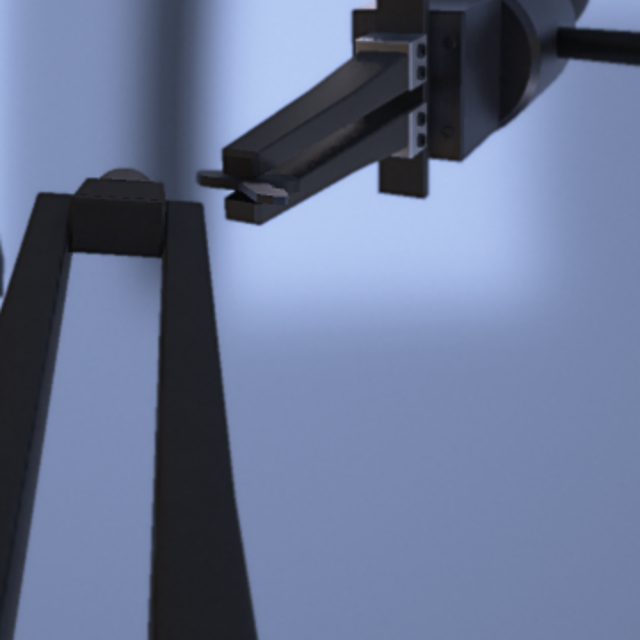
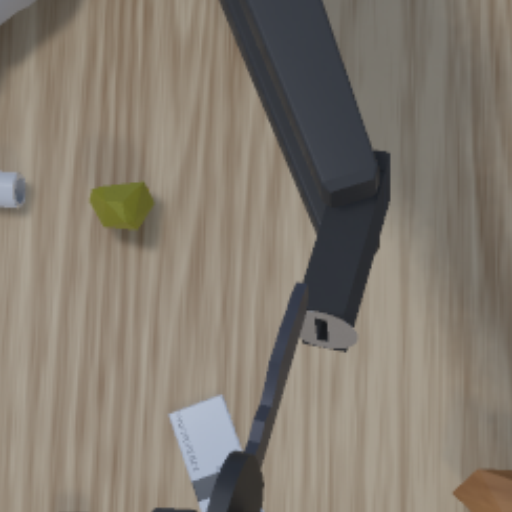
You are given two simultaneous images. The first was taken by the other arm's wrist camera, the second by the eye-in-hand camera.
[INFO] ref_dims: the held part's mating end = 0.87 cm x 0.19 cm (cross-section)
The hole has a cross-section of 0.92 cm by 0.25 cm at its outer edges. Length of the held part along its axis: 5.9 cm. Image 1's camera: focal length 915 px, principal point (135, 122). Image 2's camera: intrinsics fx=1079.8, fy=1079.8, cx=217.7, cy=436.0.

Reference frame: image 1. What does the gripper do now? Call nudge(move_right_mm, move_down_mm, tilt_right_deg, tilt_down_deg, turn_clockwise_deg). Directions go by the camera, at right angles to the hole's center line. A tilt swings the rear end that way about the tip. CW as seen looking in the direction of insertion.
nudge(-34.1, -0.8, 3, 0, 0)

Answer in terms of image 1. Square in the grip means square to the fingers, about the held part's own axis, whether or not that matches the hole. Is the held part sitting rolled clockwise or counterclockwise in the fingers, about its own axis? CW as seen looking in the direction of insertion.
Counterclockwise
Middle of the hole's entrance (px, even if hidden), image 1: (123, 202)
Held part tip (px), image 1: (278, 200)
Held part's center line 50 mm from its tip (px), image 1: (244, 179)
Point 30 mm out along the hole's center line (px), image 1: (127, 187)
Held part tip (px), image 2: (302, 286)
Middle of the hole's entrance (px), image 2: (321, 330)
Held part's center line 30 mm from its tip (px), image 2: (253, 453)
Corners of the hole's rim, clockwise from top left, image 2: (314, 317), (326, 320), (329, 342), (317, 339)
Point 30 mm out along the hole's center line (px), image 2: (281, 468)
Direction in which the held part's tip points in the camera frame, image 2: [0.28, -0.92, 0.28]
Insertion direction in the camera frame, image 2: [0.29, -0.90, 0.33]
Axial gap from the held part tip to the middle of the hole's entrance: 9.9 mm
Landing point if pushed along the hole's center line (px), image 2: (318, 236)
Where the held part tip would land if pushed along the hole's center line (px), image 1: (285, 206)
